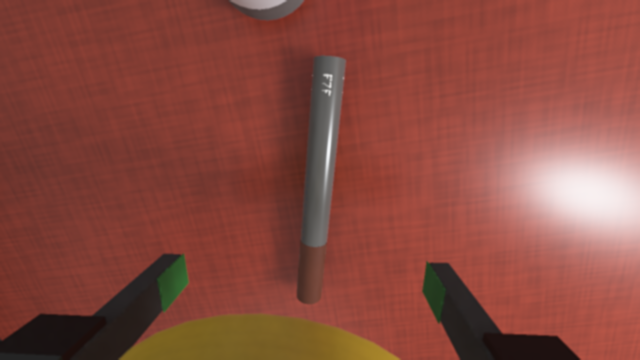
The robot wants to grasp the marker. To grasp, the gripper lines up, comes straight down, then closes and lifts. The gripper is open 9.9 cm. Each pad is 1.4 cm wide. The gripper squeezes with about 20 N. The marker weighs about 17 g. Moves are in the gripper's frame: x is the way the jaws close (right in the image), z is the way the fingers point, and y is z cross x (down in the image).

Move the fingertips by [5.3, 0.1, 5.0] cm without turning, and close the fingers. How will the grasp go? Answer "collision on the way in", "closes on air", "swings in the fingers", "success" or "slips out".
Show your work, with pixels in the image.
Open fingertips: [317, 223] and [484, 227]
Their height above the table: 0.5 cm
Way in: a finger hits the marker at [315, 220].
Answer: collision on the way in
